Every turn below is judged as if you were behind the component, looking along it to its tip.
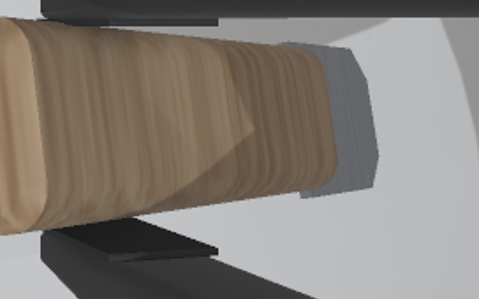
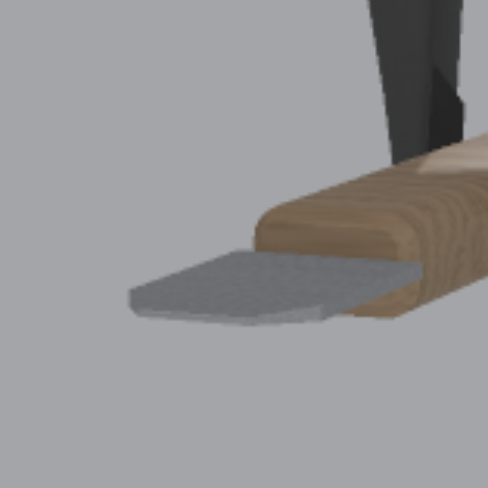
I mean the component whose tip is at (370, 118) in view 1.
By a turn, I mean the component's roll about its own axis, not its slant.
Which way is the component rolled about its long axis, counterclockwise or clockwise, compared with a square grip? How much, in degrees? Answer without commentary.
counterclockwise, 10 deg
